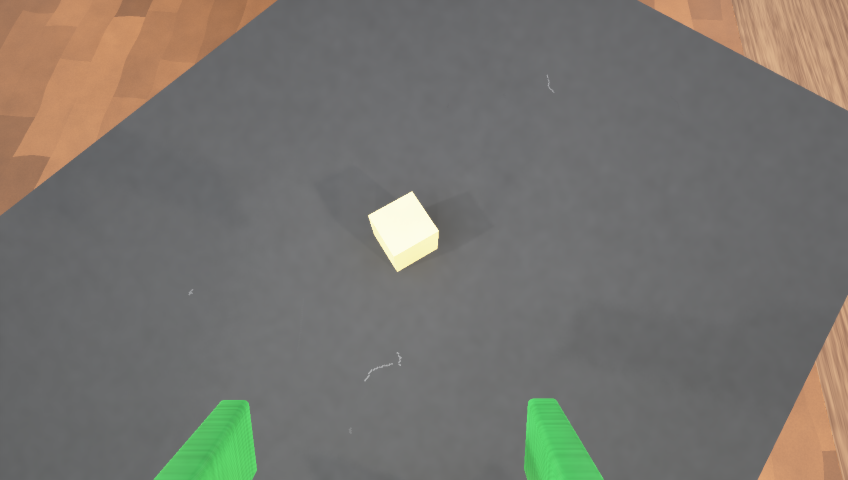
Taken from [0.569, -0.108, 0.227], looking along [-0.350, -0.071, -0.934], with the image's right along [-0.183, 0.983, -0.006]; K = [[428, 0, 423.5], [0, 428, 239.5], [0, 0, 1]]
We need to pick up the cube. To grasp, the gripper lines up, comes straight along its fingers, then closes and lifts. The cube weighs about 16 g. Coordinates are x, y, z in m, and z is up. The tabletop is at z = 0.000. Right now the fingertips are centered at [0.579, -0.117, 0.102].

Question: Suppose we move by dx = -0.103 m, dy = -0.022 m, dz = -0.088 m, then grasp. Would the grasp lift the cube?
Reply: Yes

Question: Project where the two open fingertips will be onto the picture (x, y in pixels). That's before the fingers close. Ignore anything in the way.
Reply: [336, 214] and [469, 213]
